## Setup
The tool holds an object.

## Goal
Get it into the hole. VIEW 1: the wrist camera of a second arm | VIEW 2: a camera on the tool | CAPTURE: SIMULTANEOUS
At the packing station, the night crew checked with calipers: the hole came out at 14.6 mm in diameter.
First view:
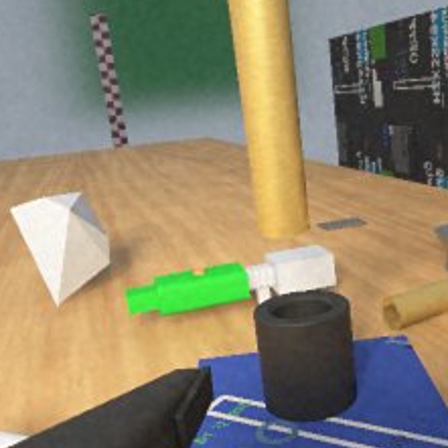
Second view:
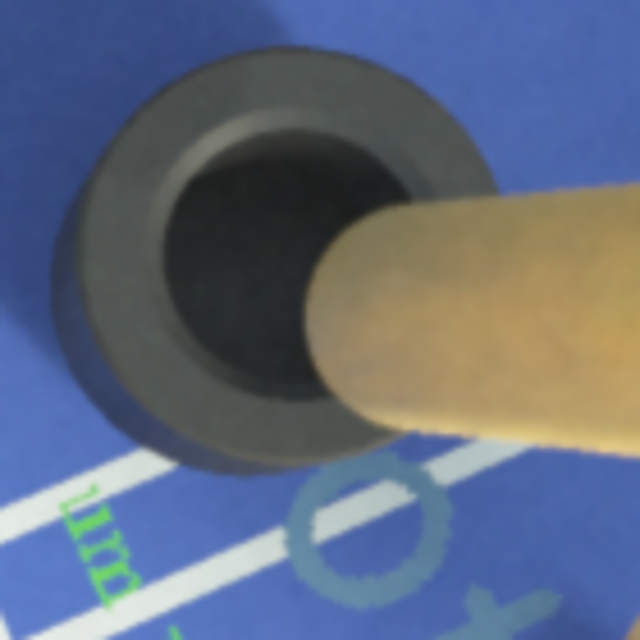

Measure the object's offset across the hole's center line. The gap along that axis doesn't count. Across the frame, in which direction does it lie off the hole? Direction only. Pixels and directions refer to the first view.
left

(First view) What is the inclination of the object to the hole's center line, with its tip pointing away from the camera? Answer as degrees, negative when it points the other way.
7.0

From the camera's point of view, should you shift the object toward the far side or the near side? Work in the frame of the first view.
The far side

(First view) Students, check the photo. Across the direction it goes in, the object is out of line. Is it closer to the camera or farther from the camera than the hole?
Closer
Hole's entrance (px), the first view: (301, 306)
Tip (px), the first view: (284, 229)
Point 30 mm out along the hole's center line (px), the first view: (288, 184)
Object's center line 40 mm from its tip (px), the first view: (263, 42)
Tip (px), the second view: (420, 317)
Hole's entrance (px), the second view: (298, 254)
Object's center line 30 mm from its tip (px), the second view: (588, 318)
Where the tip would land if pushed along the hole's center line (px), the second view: (365, 341)
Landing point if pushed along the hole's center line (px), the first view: (293, 315)
